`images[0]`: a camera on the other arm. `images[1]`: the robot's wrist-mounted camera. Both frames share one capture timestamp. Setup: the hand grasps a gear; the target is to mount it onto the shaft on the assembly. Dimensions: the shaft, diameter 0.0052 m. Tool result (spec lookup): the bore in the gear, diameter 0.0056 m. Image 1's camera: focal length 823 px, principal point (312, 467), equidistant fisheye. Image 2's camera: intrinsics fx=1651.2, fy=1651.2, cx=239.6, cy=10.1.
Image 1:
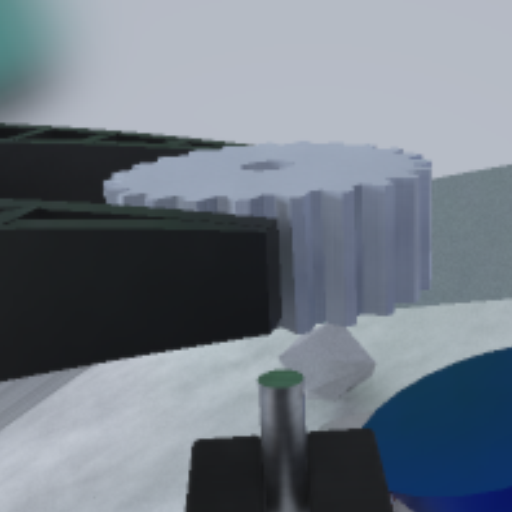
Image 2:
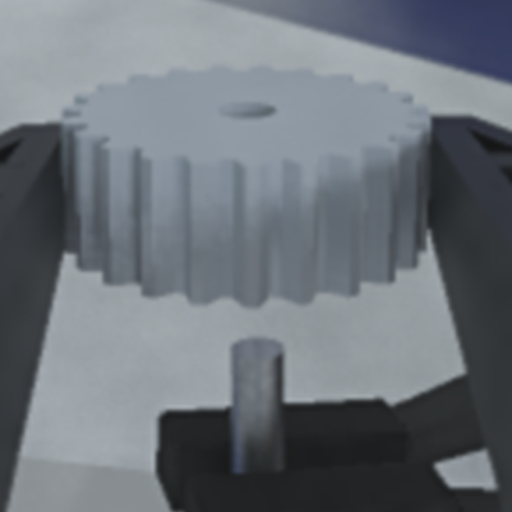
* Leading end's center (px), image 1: (274, 279)
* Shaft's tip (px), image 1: (280, 378)
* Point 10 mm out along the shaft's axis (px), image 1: (276, 292)
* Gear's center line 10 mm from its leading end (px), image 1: (268, 187)
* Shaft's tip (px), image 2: (257, 348)
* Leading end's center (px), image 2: (245, 237)
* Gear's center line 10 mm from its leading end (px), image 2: (245, 135)
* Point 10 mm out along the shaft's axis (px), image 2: (256, 248)
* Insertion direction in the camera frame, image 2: [0.01, 0.98, 0.21]
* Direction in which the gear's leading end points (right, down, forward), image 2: [-0.01, 0.98, 0.21]
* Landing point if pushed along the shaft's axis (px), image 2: (246, 350)
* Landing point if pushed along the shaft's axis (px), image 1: (279, 374)

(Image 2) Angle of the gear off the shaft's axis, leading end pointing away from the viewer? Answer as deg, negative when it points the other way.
0

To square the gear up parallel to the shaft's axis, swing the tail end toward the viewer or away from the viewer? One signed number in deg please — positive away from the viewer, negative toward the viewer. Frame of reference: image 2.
0

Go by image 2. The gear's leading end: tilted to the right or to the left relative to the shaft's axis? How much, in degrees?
Left, 1°

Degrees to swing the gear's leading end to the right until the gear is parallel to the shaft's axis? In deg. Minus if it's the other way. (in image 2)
1
